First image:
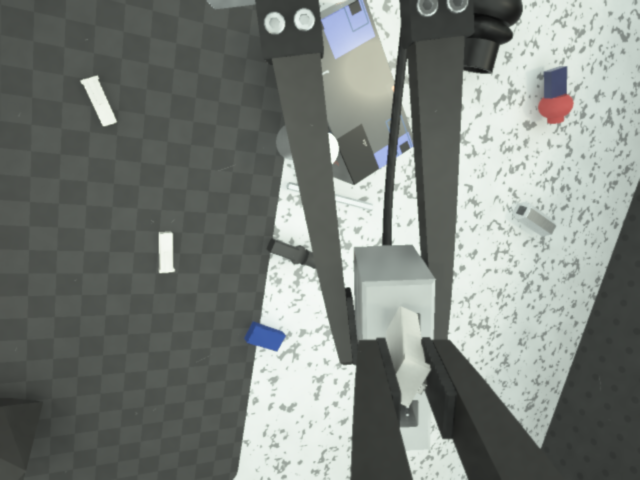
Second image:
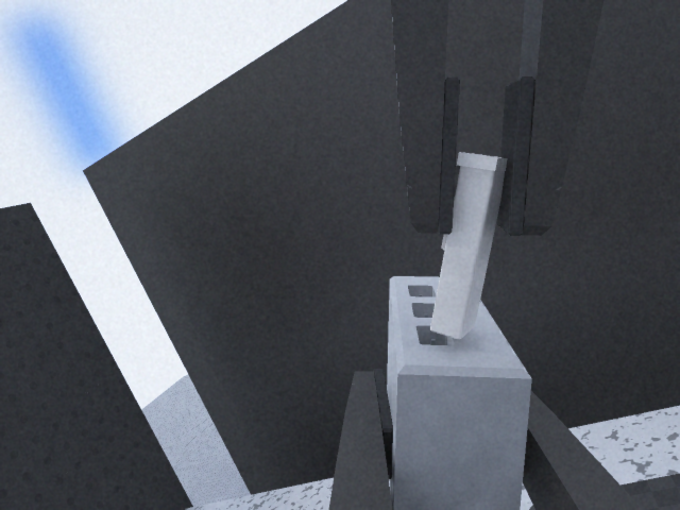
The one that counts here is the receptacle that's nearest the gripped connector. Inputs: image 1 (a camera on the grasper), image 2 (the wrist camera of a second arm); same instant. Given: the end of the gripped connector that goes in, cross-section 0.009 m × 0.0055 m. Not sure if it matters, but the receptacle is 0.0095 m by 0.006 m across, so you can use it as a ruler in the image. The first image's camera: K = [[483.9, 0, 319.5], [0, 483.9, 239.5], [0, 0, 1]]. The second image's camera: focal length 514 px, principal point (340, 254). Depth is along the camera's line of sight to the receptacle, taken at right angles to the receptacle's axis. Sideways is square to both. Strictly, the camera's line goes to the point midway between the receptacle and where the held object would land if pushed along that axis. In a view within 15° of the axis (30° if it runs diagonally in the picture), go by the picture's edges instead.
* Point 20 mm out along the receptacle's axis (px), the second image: (439, 225)
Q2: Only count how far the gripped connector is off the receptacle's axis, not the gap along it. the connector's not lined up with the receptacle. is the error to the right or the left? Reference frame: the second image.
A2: to the right
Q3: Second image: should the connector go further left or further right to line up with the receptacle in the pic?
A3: further left
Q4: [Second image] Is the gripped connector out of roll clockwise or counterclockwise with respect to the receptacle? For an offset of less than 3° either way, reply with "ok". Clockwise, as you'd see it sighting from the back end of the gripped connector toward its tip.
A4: Clockwise
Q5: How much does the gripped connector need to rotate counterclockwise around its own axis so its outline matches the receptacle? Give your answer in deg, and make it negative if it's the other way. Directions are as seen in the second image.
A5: 26
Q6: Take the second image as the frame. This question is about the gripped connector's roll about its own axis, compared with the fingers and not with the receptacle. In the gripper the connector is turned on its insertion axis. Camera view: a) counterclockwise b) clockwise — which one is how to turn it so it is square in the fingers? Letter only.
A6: a
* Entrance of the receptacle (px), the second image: (434, 335)
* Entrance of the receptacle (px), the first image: (409, 328)
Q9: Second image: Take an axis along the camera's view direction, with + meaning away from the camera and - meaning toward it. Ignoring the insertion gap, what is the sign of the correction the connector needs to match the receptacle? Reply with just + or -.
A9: +
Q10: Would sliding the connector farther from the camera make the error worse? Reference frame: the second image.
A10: No
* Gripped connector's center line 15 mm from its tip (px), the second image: (469, 245)
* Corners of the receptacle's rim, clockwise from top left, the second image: (415, 325), (447, 326), (455, 345), (419, 344)
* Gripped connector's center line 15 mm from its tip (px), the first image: (403, 349)
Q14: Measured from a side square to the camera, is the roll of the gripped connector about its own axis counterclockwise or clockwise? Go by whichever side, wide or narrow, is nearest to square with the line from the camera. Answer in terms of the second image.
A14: Clockwise
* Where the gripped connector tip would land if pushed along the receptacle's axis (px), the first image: (400, 319)
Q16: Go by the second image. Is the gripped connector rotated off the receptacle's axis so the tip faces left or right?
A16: Left
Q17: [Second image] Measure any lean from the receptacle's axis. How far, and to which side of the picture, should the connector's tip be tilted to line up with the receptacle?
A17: 7° to the right
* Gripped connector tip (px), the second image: (452, 328)
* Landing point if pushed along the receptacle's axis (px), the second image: (452, 341)
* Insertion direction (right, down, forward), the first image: [-0.01, -0.28, 0.96]
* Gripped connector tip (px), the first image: (401, 322)
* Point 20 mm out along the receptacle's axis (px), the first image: (424, 366)
